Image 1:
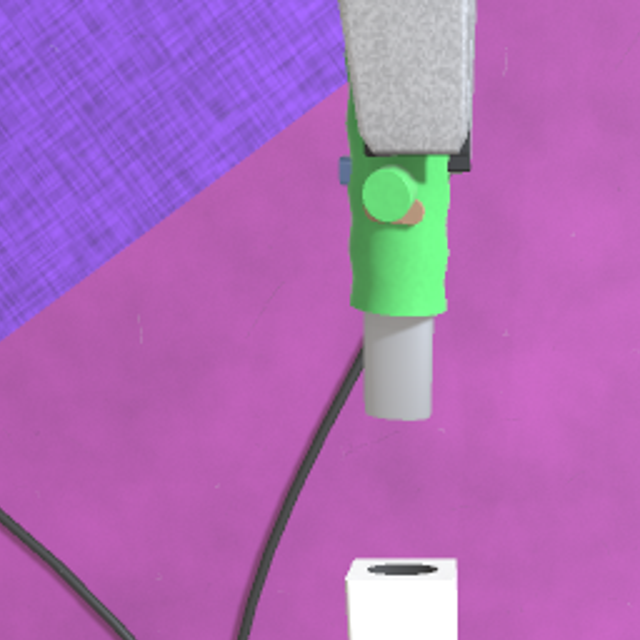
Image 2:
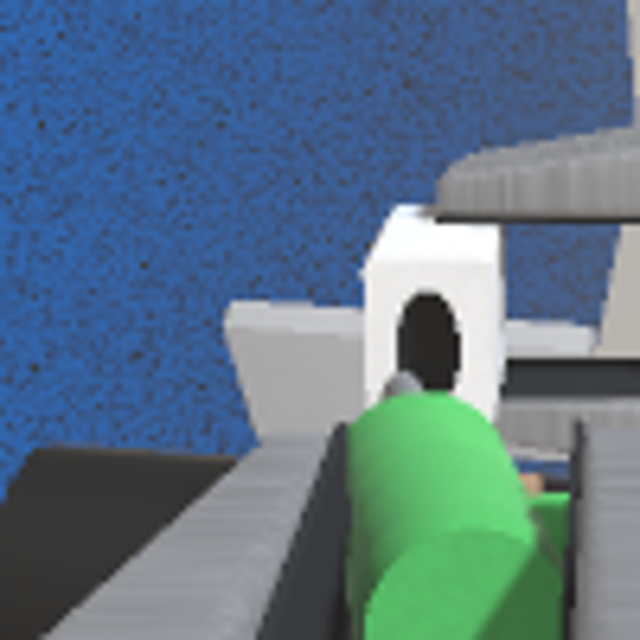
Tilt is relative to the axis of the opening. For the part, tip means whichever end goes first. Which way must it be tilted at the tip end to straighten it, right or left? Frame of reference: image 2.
right
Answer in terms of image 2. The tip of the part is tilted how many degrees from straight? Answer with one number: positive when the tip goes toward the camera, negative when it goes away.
-6.3°
